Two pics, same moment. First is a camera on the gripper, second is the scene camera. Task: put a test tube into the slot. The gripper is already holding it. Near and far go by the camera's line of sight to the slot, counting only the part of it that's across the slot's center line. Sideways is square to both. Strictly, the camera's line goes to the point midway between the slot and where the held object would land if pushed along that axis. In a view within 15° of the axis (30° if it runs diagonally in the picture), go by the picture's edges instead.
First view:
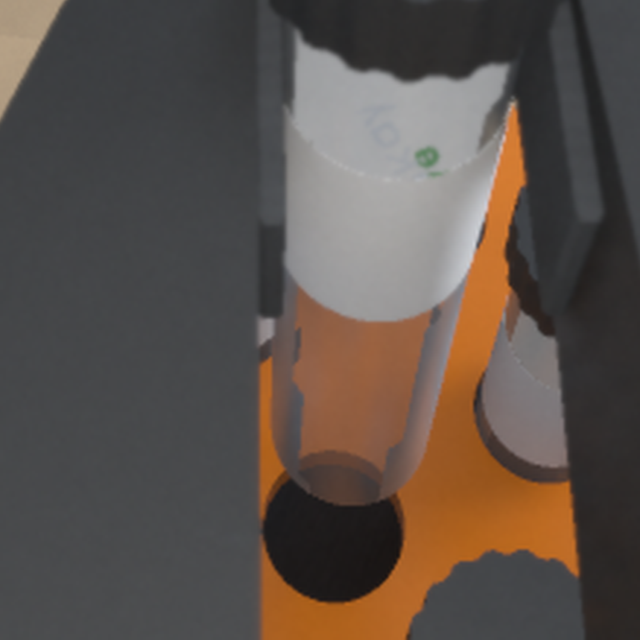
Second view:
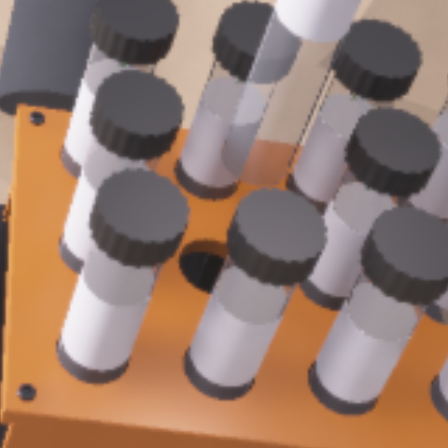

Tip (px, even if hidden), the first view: (349, 425)
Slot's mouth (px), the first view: (333, 524)
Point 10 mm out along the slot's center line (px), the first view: (336, 501)
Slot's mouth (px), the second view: (212, 266)
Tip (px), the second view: (254, 162)
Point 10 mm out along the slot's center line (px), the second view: (221, 243)
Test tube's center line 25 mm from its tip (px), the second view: (280, 95)
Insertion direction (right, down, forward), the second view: [-0.19, 0.73, 0.66]
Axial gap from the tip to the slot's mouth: 42.3 mm
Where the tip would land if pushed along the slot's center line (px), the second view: (213, 263)
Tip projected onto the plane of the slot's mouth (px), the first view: (334, 533)
